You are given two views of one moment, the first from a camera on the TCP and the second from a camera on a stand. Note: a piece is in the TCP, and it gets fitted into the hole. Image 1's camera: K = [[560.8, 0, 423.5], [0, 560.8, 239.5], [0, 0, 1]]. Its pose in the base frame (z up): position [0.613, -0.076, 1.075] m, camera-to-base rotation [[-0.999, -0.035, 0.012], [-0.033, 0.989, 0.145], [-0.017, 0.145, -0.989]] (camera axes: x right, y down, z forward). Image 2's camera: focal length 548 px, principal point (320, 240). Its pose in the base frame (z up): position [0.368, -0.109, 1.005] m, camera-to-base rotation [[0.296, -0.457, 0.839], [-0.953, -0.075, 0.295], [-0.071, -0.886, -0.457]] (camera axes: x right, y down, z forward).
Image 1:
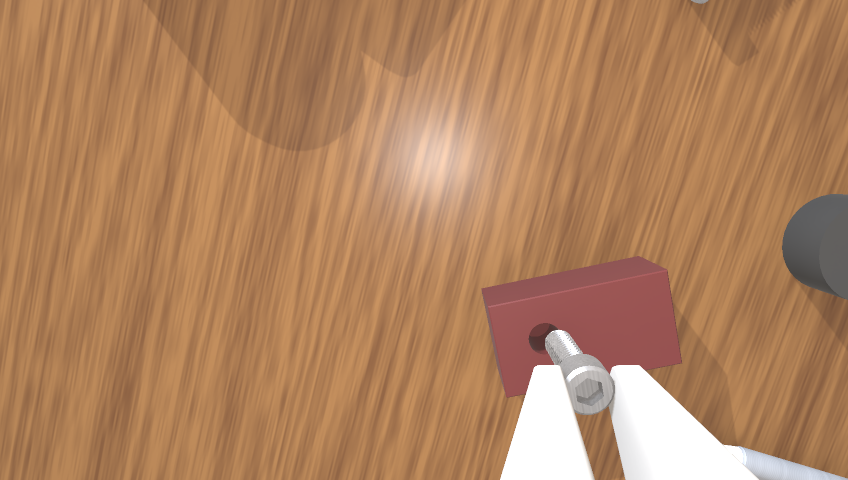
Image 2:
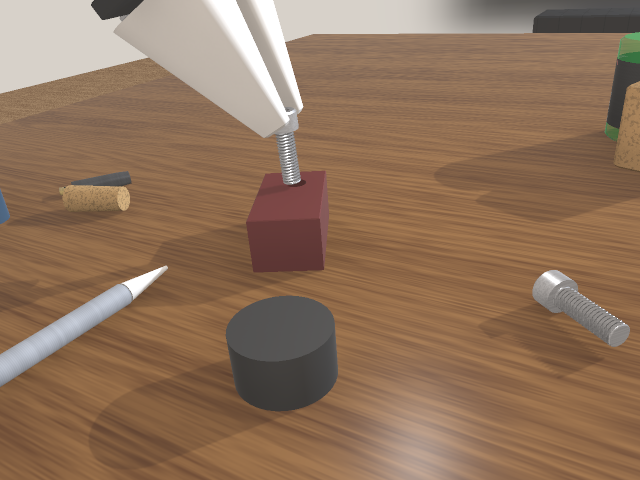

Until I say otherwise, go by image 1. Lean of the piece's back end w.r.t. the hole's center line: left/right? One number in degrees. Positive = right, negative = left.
1
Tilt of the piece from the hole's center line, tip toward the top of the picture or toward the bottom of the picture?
up
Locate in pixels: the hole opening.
(544, 338)
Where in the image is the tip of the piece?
(558, 342)
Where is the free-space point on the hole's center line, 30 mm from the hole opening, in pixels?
(569, 379)
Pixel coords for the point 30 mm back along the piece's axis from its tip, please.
(588, 390)
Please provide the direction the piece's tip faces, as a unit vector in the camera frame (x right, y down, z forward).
[0.00, -0.19, 0.98]
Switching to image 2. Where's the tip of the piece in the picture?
(292, 181)
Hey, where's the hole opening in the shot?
(295, 183)
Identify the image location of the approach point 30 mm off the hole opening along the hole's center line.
(289, 115)
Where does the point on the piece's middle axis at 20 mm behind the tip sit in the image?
(285, 136)
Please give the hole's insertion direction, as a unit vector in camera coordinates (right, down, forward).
[0.07, 0.89, 0.46]
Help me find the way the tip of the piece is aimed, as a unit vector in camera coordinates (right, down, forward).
[0.12, 0.88, 0.46]
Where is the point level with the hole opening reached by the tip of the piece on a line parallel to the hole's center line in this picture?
(292, 185)
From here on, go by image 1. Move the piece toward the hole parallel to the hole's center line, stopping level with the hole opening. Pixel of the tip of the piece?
(556, 339)
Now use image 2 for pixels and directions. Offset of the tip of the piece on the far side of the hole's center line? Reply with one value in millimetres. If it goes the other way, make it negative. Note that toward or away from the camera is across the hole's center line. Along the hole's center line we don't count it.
-3
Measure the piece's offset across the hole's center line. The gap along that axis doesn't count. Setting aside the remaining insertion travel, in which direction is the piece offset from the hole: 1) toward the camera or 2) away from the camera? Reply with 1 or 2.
1
